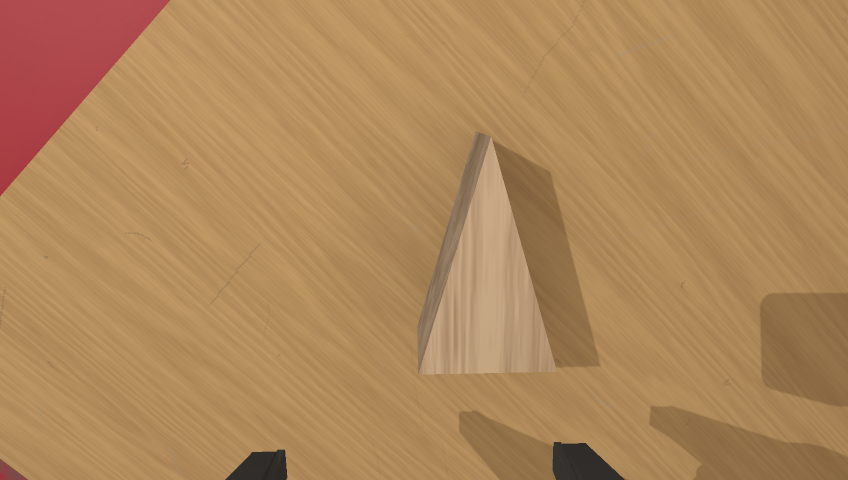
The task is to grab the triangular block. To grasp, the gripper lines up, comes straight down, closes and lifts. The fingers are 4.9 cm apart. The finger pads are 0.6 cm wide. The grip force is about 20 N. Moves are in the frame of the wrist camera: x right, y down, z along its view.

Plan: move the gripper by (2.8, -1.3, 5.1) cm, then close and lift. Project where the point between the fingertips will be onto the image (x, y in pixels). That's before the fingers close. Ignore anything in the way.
(522, 341)

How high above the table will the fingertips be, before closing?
1.3 cm

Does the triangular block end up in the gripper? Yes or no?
No

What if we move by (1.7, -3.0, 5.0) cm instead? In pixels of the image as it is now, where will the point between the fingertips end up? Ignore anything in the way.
(483, 279)
